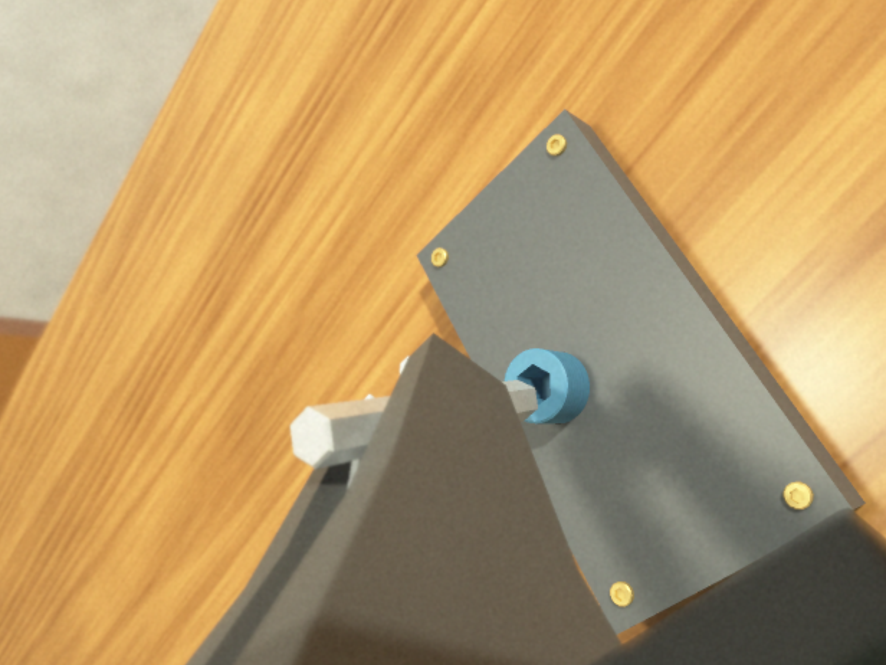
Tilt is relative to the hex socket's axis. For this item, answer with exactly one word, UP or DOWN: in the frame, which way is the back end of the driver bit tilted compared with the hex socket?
DOWN
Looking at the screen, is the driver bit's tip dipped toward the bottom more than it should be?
No
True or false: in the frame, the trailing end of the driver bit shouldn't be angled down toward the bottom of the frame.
True
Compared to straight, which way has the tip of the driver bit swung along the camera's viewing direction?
Away from the camera
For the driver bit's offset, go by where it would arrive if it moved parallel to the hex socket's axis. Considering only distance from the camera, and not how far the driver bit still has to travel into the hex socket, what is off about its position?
It is too close to the camera
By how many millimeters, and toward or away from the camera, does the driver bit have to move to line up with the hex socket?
1.9 mm away from the camera.
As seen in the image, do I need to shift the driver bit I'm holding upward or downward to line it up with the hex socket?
upward
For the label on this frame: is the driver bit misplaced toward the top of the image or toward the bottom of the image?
Bottom
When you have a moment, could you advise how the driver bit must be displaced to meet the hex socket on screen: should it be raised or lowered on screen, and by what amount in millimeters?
Raised, 2.8 mm
